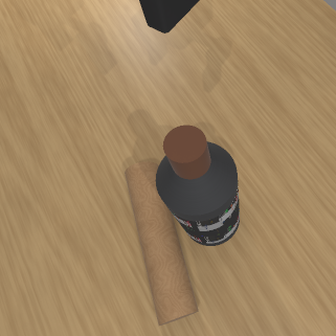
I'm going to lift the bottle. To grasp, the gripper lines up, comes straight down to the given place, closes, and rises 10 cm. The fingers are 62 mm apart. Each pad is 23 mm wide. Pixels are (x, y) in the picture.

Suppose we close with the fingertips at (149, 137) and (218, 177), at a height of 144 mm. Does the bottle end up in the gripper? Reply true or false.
true
